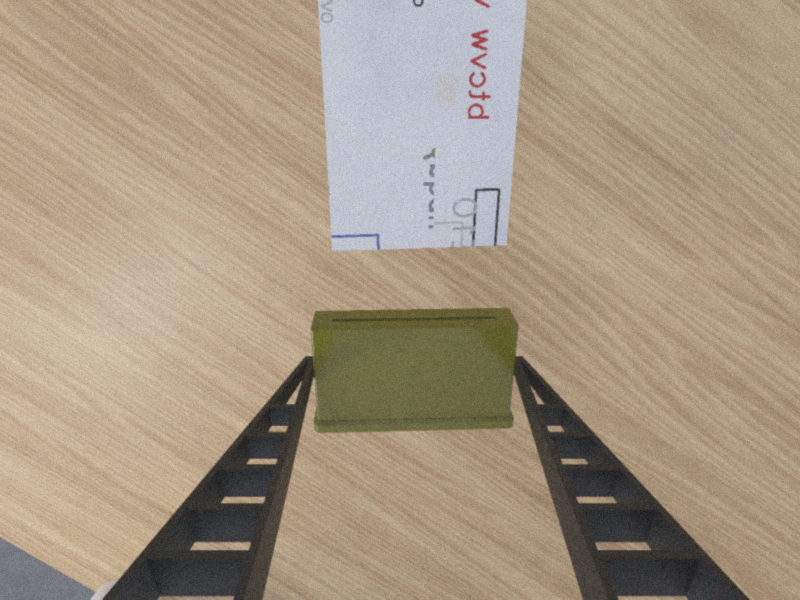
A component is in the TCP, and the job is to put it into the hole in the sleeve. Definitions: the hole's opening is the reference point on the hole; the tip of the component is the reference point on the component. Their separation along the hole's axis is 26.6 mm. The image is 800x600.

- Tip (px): (420, 247)
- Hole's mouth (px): (414, 318)
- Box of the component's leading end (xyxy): [336, 244, 501, 251]
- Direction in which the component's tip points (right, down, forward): [0.00, 0.92, 0.40]
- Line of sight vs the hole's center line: 64.3 degrees
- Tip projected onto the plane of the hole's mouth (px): (419, 325)
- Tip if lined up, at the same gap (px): (414, 242)
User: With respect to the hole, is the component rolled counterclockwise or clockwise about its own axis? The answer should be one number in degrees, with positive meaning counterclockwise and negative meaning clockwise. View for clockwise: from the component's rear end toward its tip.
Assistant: 4.2
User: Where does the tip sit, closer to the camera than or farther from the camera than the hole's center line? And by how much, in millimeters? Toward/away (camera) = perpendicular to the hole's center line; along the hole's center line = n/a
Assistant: Closer, 5.0 mm
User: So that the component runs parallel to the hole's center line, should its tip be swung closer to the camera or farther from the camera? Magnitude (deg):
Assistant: 0.0 degrees
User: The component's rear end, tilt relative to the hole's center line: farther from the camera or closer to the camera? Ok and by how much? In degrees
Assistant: 0.0 degrees
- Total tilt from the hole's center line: 0.0 degrees
